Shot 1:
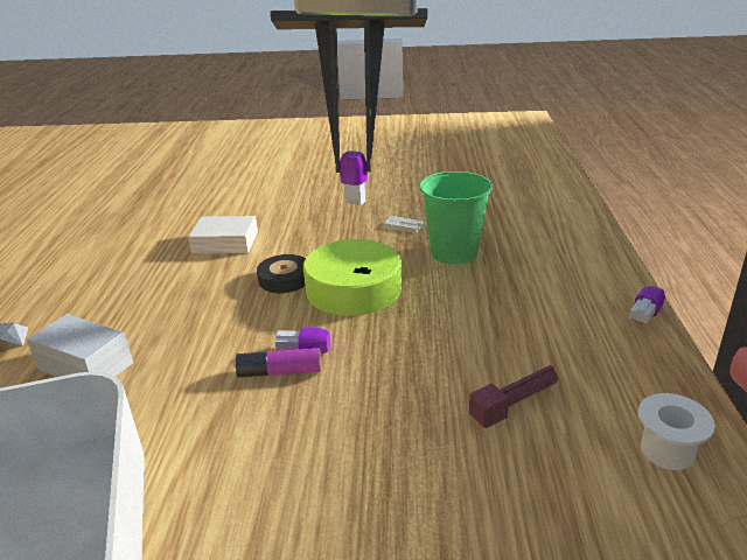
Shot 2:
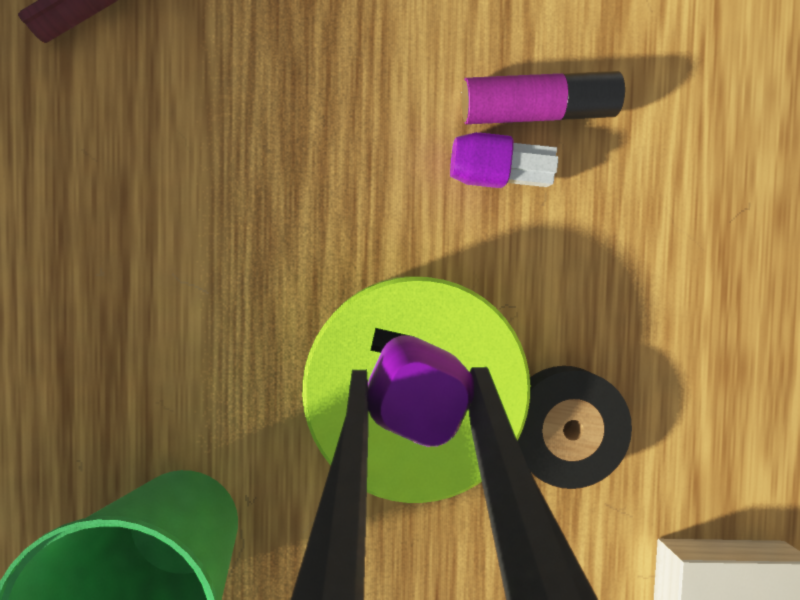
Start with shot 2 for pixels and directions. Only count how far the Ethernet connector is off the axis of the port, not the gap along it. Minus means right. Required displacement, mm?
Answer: 1.7 mm

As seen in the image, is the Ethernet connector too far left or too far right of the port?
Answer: Too far right

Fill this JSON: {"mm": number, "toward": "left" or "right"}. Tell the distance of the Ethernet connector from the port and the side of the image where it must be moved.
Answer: {"mm": 1.7, "toward": "left"}

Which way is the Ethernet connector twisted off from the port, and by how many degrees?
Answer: Clockwise, 12°

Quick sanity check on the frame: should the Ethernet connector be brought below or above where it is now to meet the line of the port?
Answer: Below

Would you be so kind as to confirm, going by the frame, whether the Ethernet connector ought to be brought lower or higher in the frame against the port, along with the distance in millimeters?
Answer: Lower, 1.7 mm

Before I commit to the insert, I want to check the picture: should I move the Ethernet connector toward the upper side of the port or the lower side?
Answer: Move it toward the lower side in the picture.
